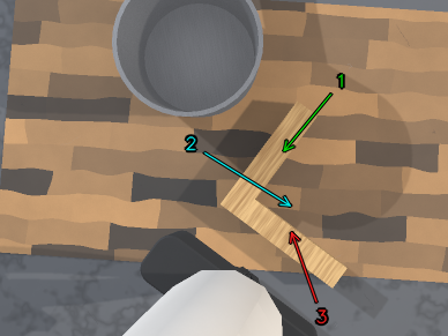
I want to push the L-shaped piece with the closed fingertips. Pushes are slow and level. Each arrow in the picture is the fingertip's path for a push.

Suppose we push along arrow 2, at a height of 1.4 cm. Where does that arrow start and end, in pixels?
From (204, 152) to (289, 205)

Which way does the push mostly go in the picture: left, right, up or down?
right

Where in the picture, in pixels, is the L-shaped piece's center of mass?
(280, 199)

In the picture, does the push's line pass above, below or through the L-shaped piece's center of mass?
Through it

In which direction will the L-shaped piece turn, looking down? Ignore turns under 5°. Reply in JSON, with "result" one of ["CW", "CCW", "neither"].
{"result": "neither"}
